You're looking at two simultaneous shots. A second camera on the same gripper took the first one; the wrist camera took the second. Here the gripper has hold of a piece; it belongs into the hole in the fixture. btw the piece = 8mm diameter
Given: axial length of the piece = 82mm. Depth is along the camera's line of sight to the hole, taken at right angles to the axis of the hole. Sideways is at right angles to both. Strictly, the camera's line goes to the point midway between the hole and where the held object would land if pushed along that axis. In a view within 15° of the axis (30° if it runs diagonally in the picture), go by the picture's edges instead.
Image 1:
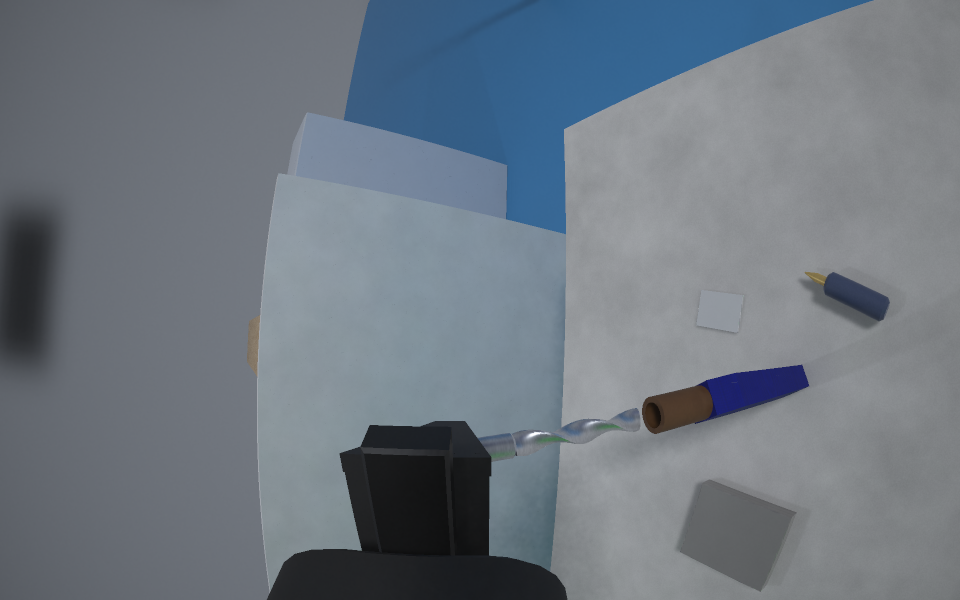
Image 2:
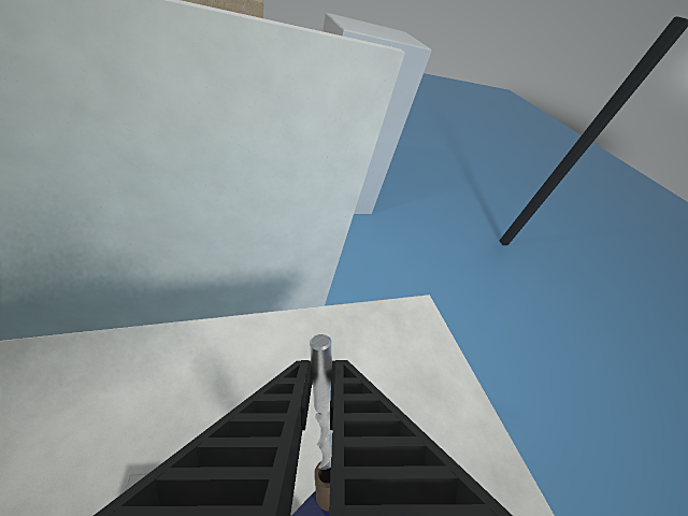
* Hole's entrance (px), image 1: (652, 415)
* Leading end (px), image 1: (637, 419)
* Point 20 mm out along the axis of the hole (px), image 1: (604, 426)
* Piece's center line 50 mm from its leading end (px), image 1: (497, 447)
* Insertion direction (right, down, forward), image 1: [0.96, -0.07, 0.25]
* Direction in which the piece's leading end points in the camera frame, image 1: [0.96, -0.07, 0.25]
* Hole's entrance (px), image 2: (327, 472)
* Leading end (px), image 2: (326, 465)
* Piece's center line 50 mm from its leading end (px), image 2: (323, 398)
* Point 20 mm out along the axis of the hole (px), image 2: (326, 449)
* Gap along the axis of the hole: 6 mm
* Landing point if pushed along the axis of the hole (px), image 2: (326, 471)
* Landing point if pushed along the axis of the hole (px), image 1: (651, 415)
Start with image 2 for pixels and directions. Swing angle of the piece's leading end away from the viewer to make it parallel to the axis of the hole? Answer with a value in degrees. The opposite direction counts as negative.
0.0
